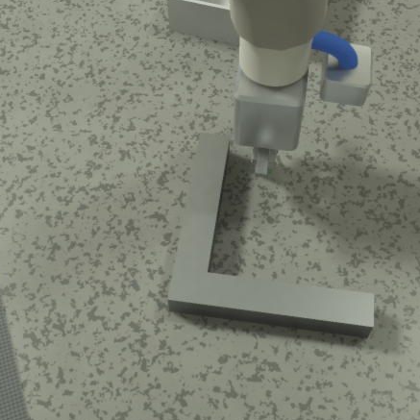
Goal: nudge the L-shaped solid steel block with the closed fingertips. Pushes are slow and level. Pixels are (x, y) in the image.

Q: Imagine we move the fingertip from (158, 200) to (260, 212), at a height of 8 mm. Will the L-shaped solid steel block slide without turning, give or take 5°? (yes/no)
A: no
